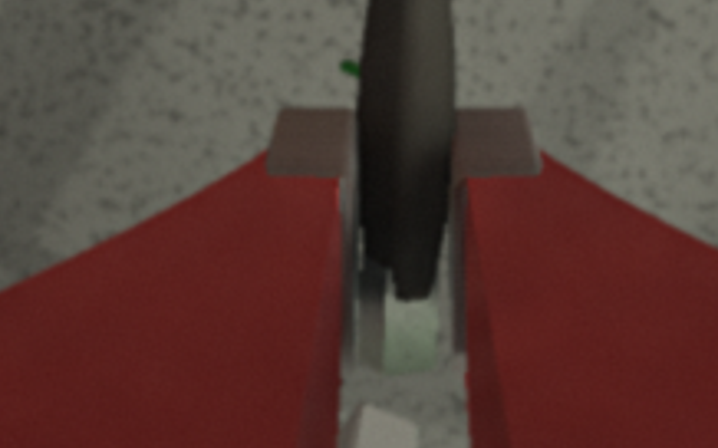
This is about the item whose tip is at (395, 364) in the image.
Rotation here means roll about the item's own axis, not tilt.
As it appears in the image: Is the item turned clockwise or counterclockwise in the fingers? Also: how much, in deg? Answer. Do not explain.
27.6 degrees counterclockwise

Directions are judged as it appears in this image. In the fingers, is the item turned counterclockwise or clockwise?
counterclockwise
